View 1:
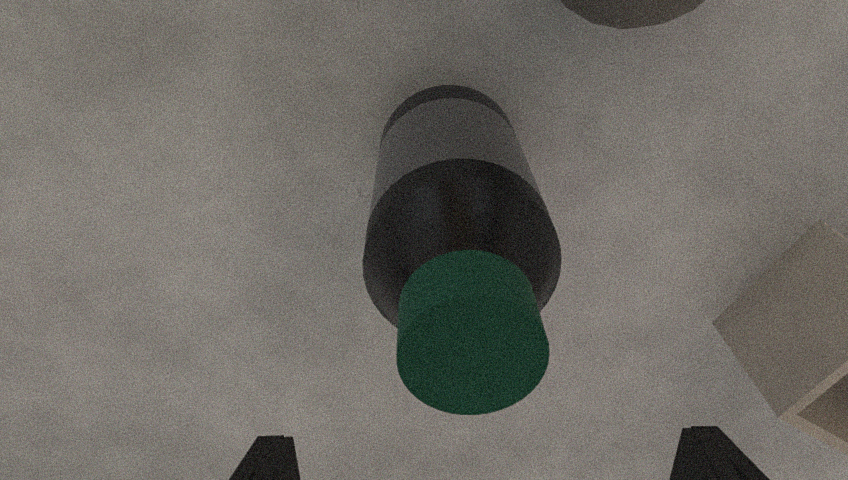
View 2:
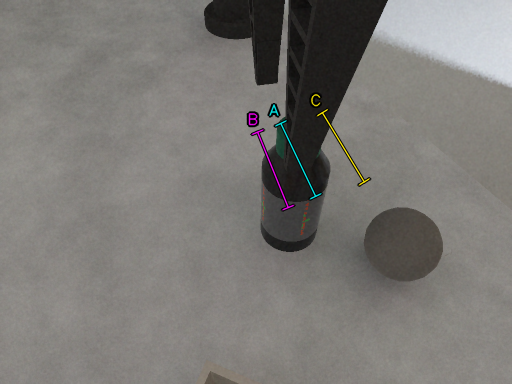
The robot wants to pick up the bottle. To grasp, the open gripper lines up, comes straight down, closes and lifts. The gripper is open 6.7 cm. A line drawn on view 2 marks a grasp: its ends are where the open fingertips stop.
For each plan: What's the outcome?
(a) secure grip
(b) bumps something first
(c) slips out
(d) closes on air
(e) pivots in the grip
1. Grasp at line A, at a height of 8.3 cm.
a
